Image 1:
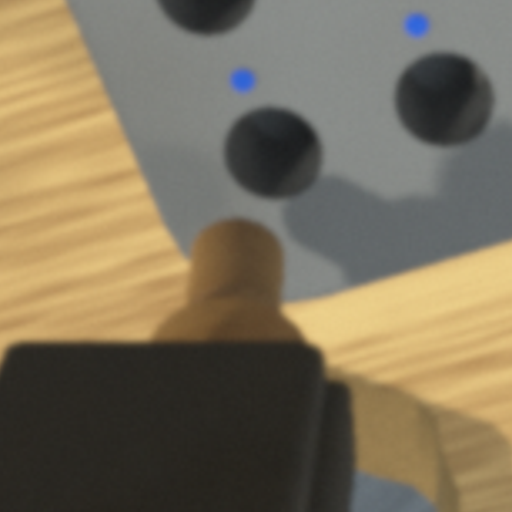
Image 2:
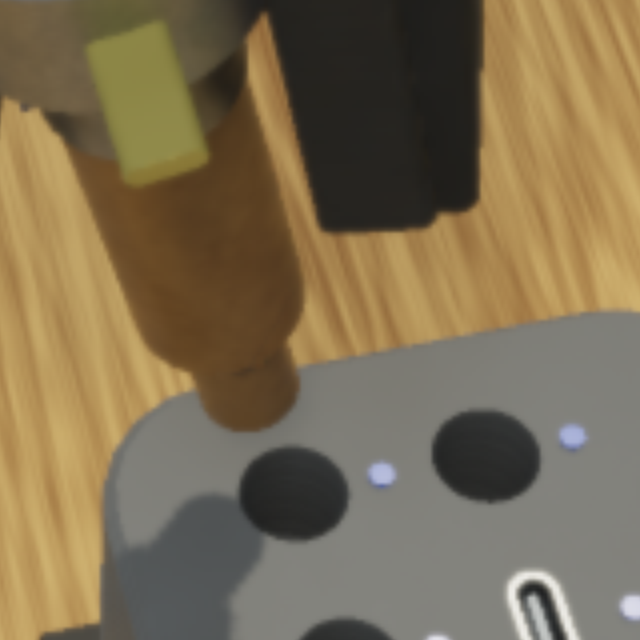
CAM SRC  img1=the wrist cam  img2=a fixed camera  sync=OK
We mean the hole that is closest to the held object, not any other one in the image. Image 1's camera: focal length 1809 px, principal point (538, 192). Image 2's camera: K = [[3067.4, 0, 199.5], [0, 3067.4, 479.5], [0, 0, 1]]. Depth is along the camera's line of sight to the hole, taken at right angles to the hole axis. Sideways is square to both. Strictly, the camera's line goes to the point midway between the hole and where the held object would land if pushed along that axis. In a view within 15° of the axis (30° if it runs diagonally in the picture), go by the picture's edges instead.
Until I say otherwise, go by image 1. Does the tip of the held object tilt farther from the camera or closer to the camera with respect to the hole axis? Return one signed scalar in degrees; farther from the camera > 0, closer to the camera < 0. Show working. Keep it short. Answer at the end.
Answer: If it were straight, the held object would be seen about 26° from end-on
It's seen about 36° from end-on
Its back end leans 36 - 26 = 10° farther from the camera, so its tip points closer to the camera
So: -10
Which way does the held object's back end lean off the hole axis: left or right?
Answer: Right
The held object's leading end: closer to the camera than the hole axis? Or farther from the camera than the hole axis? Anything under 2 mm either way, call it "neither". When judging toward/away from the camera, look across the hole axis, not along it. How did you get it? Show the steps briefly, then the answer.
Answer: Image 1: tip at (237, 254), hole at (273, 153)
Image 2: tip at (250, 390), hole at (293, 493)
Let g be the gap along the axis, d the offset away from image 1's camera, and s the offset to the right in image 1
s ≈ -0.1 mm
In image 1 it looks 8.7 mm out along the axis: 0.38 g + 0.92 d = 8.7
In image 2 it looks 7.4 mm out along the axis: 0.51 g + 0.26 d - 0.82 s = 7.4
Solving: g = 12.1 mm, d = 4.5 mm
So: Farther
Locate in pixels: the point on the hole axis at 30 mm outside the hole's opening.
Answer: (222, 304)
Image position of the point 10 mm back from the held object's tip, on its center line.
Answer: (232, 330)
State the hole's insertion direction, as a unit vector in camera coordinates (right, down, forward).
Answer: [-0.01, -0.38, 0.92]
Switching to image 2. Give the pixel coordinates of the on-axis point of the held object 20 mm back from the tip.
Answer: (204, 255)
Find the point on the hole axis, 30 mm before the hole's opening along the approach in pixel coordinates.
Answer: (321, 277)
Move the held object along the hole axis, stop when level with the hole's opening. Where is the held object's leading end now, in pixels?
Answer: (242, 471)
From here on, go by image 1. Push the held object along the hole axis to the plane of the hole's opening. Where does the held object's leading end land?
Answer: (257, 197)
